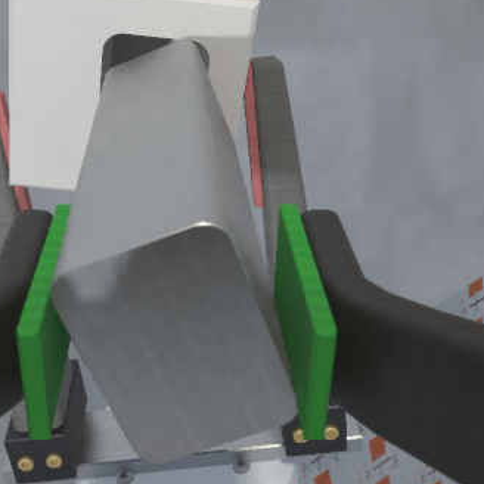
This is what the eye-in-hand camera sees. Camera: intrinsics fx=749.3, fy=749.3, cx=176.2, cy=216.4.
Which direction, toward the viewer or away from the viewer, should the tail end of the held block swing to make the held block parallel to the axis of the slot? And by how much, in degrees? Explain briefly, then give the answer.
If it were straight, the held block would be seen about 24° from end-on
It's seen about 18° from end-on
Its tail end leans 24 - 18 = 6° toward the viewer, so its tip points away from the viewer
Answer: 6° away

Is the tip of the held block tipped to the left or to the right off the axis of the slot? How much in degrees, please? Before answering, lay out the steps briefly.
Tip at [171, 115]
50 mm back along its center line: [175, 217]
If it were straight, that would be at [170, 248]
The difference has a component of 3.4 px to the right
At about 6.46 px/mm, that's 3.4 / 6.46 = 0.5 mm
Its tail end leans asin(0.5 / 50) = 1° that way, so its tip points to the left
Answer: 1° left

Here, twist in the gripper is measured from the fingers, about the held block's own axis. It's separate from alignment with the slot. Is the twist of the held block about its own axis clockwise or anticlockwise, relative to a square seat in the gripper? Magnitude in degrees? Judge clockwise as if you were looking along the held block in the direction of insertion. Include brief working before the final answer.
Across its tip, its midline runs from [127, 133] to [217, 97]
Square in the fingers, that would run from [123, 115] to [220, 115]
So it's rolled about 22° anticlockwise
Answer: 22° anticlockwise

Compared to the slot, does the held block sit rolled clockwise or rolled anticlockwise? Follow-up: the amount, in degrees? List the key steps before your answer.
Across its tip, its midline runs from [127, 133] to [217, 97]
Matched to the slot, that would run from [123, 110] to [219, 120]
So it's rolled about 28° anticlockwise
Answer: 28° anticlockwise

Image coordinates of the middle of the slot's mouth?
[151, 105]

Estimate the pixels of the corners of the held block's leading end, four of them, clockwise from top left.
[99, 72], [192, 34], [239, 156], [152, 189]

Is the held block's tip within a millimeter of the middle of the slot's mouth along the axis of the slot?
no

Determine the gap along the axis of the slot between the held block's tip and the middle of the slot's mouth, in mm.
5.4

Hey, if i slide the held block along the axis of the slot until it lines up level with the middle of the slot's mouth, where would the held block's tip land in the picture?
[171, 105]
